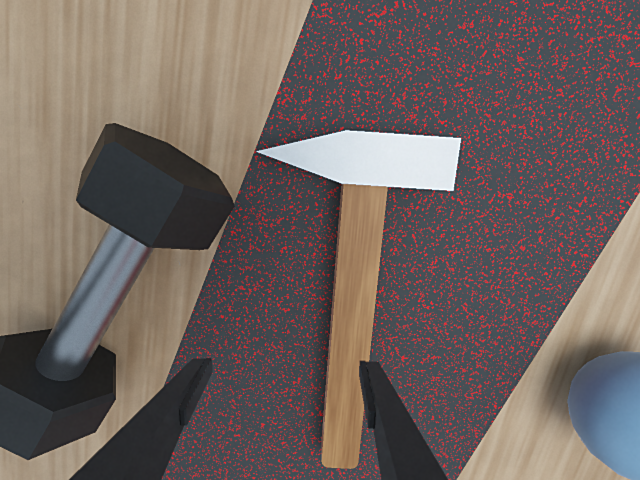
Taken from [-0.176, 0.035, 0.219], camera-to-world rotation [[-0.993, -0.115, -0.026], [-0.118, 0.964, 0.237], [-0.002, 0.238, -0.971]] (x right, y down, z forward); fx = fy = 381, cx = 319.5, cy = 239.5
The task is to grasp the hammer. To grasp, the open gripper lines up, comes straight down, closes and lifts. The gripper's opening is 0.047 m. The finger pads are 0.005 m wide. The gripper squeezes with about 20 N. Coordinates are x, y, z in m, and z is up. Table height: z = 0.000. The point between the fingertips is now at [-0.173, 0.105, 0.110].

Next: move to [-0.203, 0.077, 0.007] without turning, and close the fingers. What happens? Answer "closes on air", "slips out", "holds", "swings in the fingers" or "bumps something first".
holds

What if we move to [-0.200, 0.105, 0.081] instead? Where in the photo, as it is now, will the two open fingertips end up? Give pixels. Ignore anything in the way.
[300, 330] and [418, 332]

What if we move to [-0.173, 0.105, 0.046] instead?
[249, 290] and [346, 292]

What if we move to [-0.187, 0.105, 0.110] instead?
[254, 369] and [400, 371]

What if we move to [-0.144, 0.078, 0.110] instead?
[121, 275] and [276, 278]

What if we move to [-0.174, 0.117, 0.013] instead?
[259, 290] and [341, 291]

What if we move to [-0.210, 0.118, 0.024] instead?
[321, 307] and [406, 308]

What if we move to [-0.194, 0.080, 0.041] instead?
[297, 243] and [394, 245]

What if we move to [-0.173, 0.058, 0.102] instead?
[227, 217] and [378, 220]
